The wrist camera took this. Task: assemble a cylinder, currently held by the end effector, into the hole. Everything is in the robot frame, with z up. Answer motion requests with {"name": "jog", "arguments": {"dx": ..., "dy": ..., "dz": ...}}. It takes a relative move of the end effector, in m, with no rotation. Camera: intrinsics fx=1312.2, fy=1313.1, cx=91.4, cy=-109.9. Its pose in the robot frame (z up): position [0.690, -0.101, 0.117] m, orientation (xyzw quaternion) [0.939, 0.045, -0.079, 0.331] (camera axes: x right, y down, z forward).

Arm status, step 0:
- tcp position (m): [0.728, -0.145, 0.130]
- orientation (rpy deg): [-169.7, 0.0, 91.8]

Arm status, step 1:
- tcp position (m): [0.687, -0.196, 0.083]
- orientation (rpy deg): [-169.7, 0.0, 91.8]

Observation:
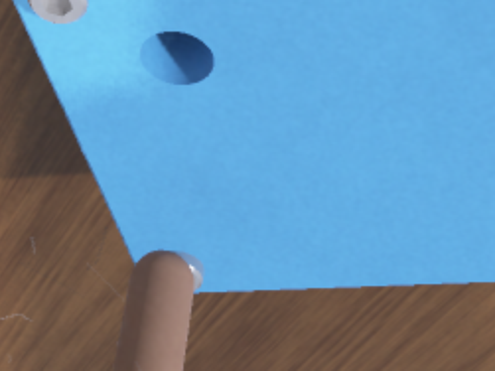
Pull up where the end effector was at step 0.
[0.728, -0.145, 0.130]

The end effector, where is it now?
[0.687, -0.196, 0.083]

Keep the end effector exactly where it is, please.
{"name": "jog", "arguments": {"dx": 0.000, "dy": 0.000, "dz": 0.000}}

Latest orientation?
[-169.7, 0.0, 91.8]
